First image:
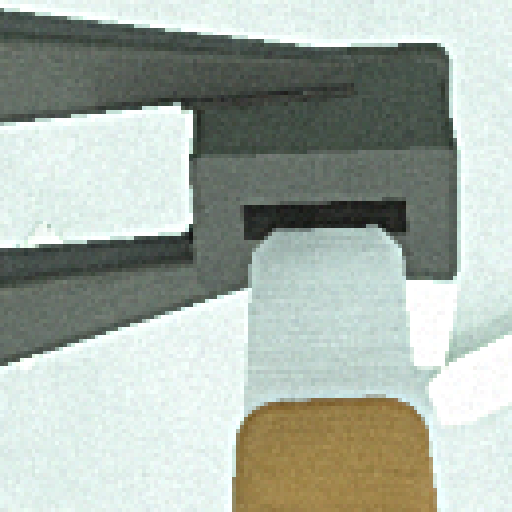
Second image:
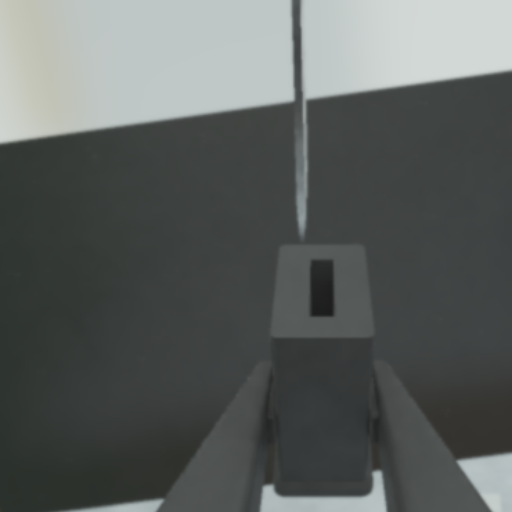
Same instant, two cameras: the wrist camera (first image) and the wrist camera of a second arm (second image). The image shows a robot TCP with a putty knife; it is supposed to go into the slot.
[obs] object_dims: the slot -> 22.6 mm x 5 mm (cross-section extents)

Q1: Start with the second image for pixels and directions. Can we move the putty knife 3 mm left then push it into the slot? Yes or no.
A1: No. That move goes the wrong way. Move the putty knife 3 mm right. Then slide it straight in.
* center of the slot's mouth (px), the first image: [325, 219]
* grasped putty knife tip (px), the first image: [325, 231]
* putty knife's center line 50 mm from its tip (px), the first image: [331, 409]
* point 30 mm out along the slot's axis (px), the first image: [328, 312]
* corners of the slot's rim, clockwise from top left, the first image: [242, 205], [408, 198], [408, 233], [244, 240]
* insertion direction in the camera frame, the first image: [-0.01, -0.61, 0.79]
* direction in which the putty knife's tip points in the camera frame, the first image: [-0.01, -0.61, 0.79]
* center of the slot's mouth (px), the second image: [322, 286]
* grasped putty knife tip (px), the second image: [303, 226]
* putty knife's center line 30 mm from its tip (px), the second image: [299, 52]
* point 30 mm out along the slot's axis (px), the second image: [321, 133]
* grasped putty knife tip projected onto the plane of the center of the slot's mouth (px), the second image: [304, 286]
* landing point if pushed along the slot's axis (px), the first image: [324, 194]
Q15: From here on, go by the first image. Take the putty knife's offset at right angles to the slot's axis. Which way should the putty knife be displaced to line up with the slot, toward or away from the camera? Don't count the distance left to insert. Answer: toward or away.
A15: away
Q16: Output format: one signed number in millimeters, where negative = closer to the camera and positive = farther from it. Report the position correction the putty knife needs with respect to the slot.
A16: 3
